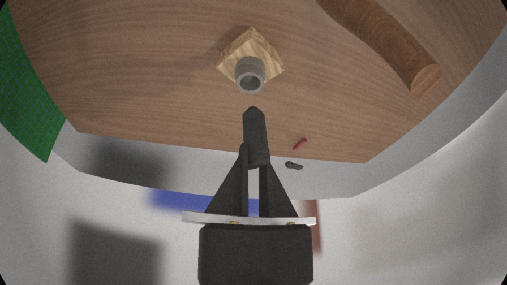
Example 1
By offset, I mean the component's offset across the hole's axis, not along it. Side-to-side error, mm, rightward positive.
3 mm

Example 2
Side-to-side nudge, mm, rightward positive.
-3 mm

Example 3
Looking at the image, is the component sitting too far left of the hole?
No

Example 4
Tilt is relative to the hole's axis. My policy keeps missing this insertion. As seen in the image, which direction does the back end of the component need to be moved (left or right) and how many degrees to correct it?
Left, 3 degrees

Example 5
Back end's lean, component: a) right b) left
a

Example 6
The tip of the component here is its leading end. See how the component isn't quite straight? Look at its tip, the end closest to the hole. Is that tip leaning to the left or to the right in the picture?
Left

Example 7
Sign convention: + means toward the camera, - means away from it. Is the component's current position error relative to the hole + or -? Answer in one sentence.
The error is -.

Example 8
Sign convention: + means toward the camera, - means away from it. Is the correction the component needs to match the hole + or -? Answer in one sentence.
The correction is +.

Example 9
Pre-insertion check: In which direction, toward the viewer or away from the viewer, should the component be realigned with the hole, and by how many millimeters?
Toward the viewer, 5 mm
